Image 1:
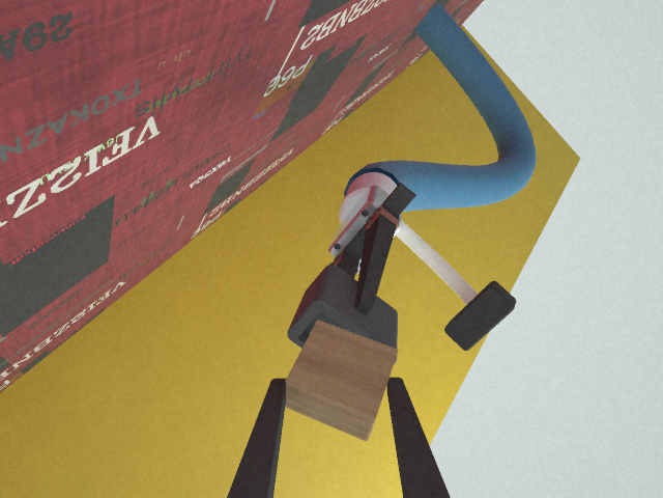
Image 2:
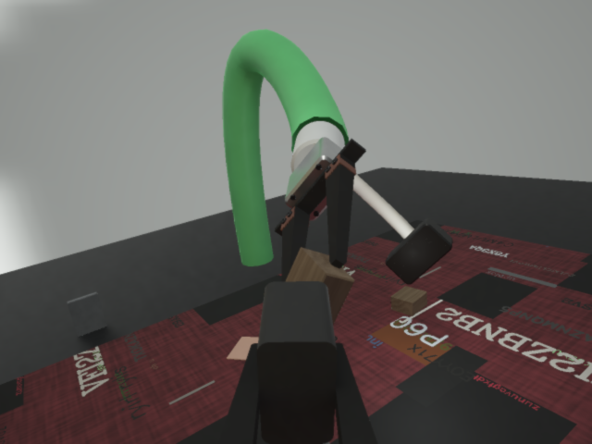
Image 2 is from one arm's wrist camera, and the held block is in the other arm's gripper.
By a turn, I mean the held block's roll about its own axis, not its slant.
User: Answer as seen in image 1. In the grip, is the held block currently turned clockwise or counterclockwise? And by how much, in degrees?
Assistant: clockwise, 7°
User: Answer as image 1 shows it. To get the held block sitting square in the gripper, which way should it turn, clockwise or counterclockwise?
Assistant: counterclockwise
